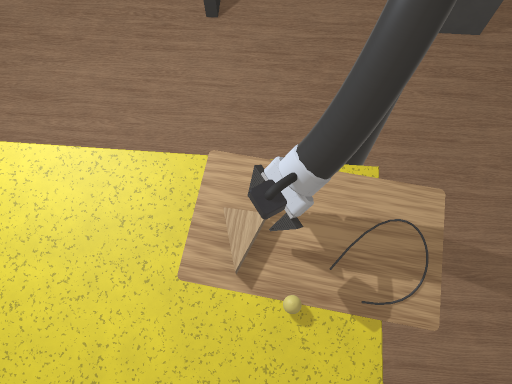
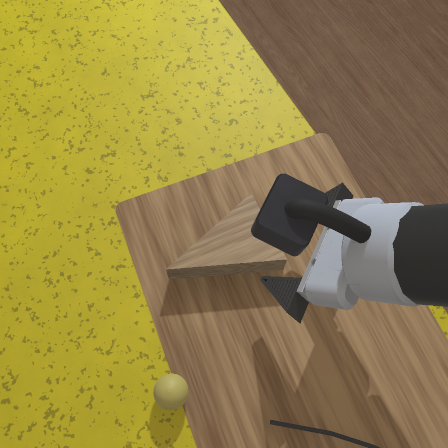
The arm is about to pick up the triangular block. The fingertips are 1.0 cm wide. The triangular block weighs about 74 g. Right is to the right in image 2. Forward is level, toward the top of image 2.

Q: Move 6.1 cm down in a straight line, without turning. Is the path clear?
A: No
